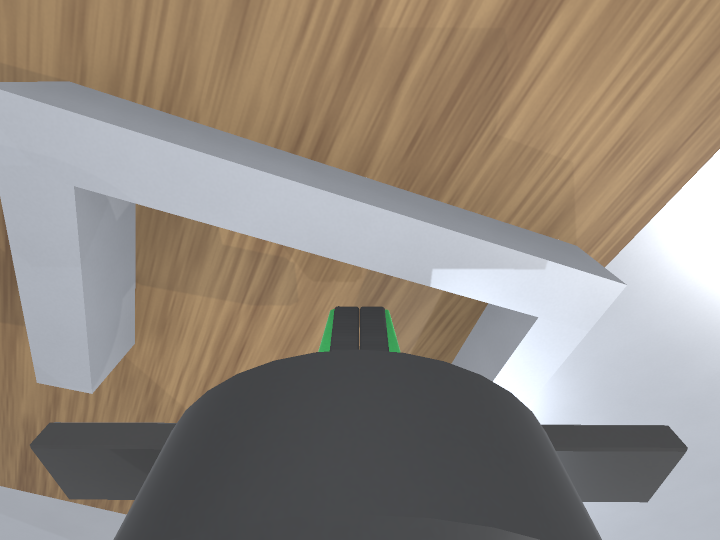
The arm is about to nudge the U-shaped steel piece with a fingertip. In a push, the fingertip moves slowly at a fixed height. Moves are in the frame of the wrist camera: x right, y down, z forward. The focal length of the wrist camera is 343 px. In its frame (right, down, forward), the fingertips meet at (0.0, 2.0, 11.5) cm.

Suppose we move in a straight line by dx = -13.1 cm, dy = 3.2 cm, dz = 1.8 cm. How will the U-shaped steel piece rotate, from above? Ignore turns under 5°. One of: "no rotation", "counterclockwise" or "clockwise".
no rotation
